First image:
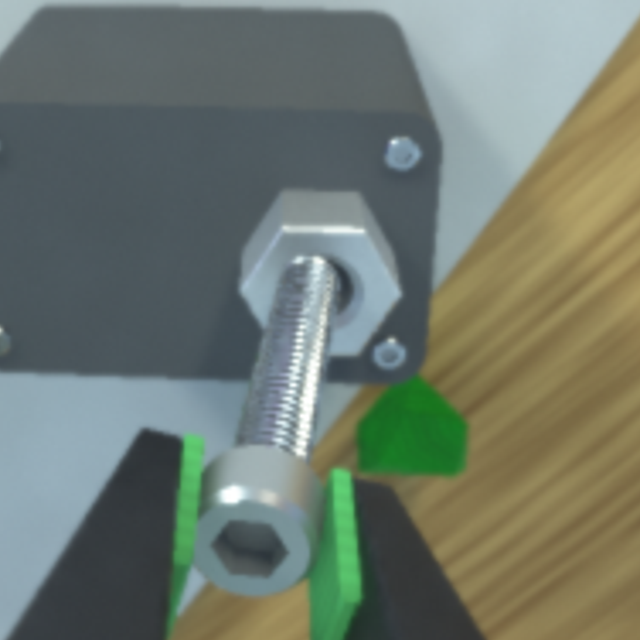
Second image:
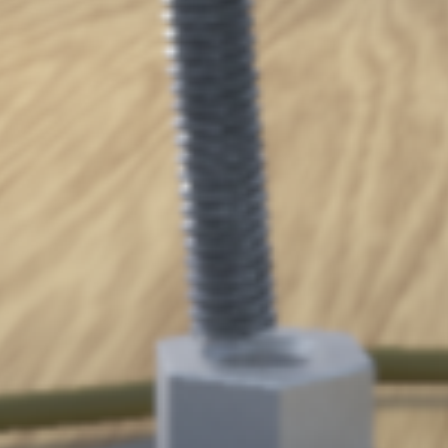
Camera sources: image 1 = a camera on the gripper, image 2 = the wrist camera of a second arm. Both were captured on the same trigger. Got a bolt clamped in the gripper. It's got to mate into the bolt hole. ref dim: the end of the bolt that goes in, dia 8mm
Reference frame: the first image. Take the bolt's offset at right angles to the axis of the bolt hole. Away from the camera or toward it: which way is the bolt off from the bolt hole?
toward
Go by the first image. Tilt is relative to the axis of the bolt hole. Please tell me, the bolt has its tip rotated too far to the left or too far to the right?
Too far to the right.
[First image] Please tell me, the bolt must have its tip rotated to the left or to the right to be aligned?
To the left.
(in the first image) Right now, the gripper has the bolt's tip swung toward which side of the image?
Right
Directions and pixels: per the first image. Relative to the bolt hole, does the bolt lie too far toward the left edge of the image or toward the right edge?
It lies too far toward the left edge.
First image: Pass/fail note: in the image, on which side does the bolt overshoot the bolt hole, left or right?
Left
